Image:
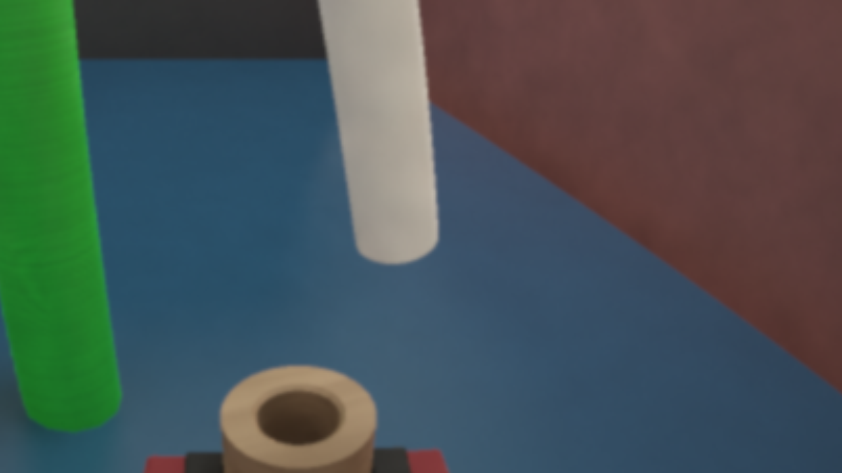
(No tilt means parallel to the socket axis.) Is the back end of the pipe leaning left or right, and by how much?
Left, 8°

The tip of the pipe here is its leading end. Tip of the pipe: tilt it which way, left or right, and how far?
8° to the left

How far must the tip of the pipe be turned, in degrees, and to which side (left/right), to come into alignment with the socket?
8 degrees, left

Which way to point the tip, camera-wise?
Toward the camera.

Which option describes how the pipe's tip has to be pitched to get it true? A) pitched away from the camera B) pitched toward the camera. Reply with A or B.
B

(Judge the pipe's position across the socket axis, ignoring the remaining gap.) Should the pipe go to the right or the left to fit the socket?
It should go to the left.

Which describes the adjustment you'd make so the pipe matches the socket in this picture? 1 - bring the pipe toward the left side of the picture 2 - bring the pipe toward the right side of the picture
1

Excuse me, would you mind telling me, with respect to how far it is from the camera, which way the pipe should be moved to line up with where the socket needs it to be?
Nearer the camera
